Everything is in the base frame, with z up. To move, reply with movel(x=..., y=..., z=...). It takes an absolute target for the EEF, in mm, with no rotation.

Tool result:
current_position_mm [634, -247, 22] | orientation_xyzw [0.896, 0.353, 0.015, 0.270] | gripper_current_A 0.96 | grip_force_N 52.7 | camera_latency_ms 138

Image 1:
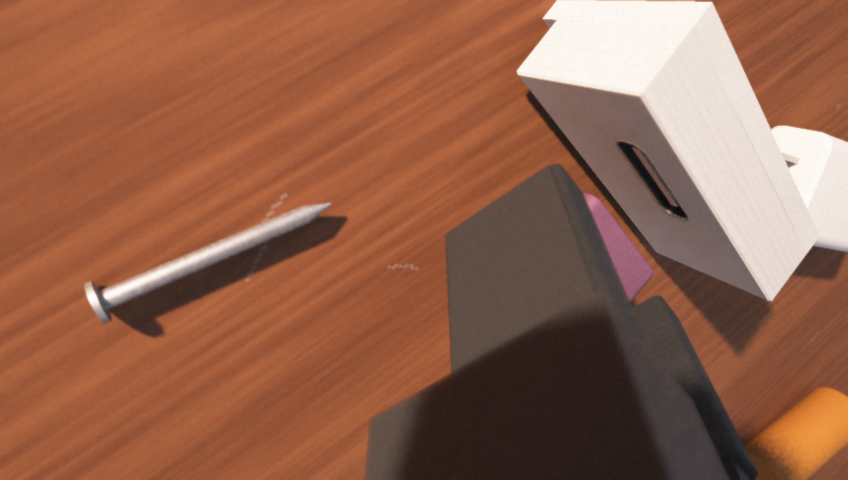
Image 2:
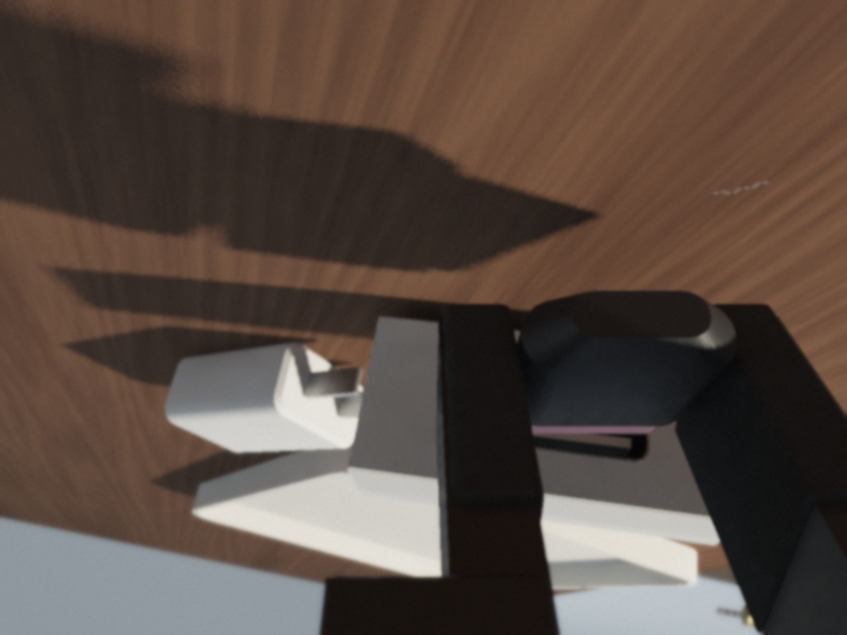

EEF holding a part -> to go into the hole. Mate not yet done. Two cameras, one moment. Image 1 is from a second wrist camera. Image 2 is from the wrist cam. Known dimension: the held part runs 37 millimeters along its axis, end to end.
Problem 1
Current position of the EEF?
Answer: [634, -247, 22]
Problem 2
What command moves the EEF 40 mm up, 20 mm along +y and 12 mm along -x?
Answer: movel(x=622, y=-227, z=62)
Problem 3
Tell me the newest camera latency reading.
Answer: 138 ms
